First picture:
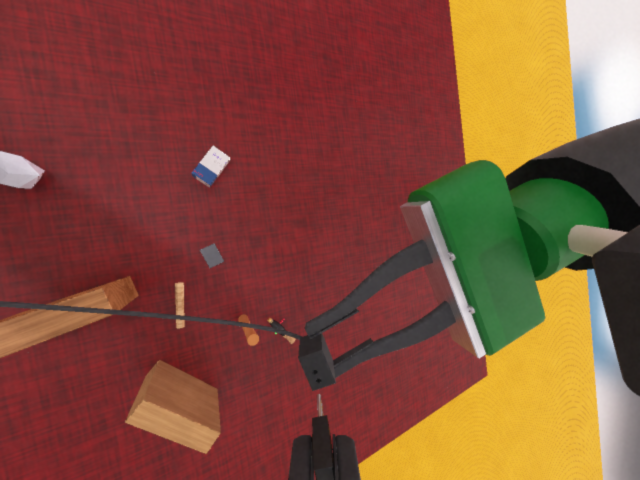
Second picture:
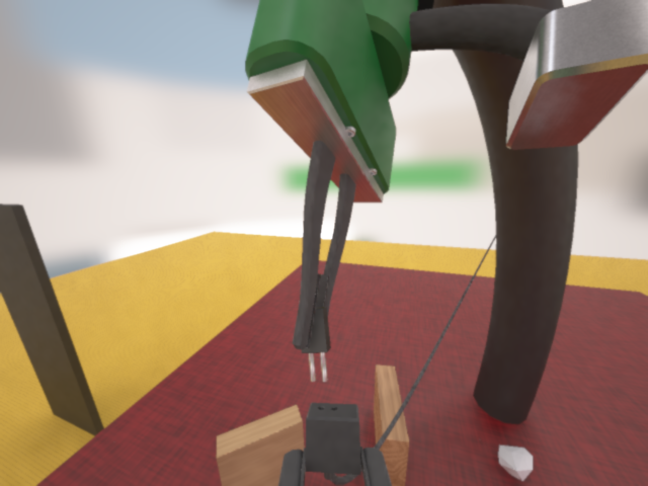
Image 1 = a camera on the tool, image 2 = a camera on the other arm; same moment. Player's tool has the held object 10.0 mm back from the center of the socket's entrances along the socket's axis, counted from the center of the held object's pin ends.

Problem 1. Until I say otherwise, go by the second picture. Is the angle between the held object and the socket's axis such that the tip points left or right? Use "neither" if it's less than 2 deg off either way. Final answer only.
Right
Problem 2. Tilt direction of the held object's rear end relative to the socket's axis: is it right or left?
Left
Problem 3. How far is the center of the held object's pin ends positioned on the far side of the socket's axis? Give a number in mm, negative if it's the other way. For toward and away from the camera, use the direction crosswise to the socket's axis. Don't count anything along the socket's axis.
0.5
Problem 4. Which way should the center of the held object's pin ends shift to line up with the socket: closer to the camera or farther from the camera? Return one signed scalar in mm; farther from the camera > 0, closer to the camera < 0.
-0.5
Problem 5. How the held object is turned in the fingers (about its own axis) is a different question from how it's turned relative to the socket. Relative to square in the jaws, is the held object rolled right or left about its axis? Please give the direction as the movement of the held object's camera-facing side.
Right
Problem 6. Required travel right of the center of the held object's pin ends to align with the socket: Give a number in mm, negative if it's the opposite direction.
3.5
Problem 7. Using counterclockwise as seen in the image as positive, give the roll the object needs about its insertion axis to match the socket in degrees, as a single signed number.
12
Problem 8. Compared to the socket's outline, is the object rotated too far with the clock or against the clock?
with
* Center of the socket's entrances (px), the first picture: (316, 376)
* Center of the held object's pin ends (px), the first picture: (319, 400)
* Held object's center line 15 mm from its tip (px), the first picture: (322, 435)
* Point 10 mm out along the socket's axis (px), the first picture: (317, 393)
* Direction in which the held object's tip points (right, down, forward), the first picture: [-0.08, -0.27, 0.96]
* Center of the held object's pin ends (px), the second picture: (319, 380)
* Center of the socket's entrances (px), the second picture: (327, 408)
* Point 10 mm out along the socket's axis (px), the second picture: (327, 380)
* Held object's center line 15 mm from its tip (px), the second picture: (315, 342)
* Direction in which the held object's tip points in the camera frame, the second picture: [0.10, 0.98, -0.18]
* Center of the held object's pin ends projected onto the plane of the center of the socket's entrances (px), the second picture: (319, 407)
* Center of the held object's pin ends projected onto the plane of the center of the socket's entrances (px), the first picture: (318, 382)
